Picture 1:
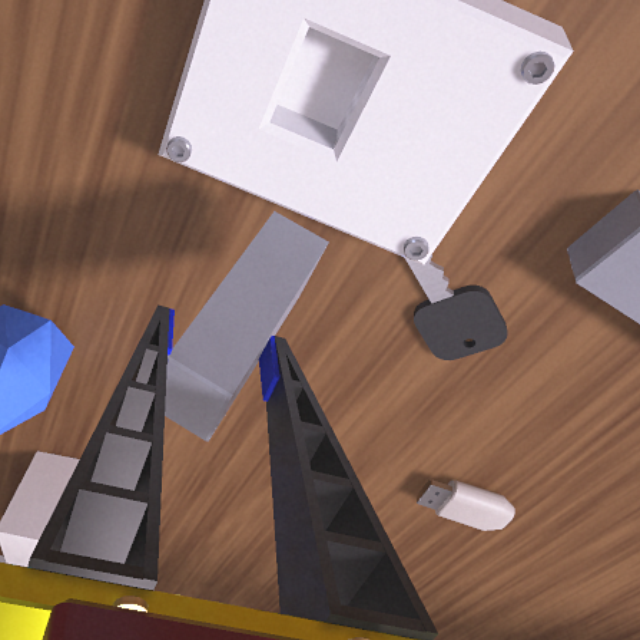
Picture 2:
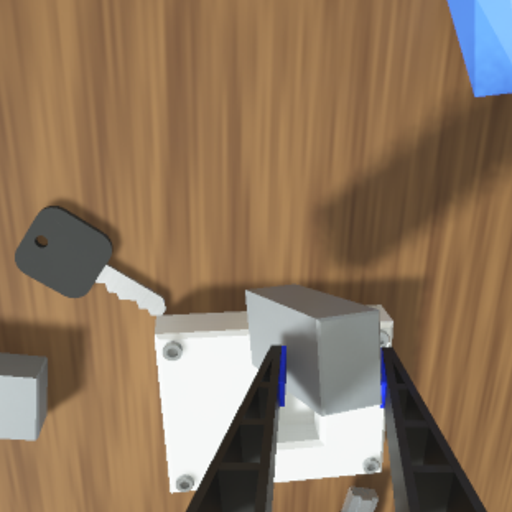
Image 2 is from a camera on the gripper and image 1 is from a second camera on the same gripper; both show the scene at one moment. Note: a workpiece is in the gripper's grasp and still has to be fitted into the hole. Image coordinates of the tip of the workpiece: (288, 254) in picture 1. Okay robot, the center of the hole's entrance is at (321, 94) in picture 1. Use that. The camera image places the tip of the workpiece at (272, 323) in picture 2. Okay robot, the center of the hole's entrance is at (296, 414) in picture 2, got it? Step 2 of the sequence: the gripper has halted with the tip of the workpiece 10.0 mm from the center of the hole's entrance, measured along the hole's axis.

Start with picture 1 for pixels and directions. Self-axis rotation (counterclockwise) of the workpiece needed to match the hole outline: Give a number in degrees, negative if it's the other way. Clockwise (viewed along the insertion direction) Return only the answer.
-1
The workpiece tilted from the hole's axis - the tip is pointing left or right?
Right
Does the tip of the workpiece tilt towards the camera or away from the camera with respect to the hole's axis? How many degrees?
Towards, 9°
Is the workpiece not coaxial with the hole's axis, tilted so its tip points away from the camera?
No
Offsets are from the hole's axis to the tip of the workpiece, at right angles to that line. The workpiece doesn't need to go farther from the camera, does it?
No, it doesn't.
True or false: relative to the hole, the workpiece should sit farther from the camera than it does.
False
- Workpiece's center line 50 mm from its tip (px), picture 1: (203, 379)
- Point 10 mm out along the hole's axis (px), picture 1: (316, 110)
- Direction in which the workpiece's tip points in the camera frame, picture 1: [0.47, -0.67, 0.57]
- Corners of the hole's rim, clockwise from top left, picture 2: (271, 385), (322, 381), (320, 442), (272, 446)
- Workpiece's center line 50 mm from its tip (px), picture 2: (338, 357)
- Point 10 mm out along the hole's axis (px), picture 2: (301, 429)
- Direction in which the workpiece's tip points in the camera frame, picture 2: [-0.40, -0.23, 0.89]
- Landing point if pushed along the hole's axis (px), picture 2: (269, 312)
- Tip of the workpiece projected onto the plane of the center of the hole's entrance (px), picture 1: (293, 234)
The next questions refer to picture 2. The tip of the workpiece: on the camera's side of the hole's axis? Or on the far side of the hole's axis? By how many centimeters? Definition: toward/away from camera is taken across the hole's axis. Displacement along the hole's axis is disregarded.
Camera's side, 4.21 cm
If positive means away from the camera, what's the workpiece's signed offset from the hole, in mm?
-42.1 mm
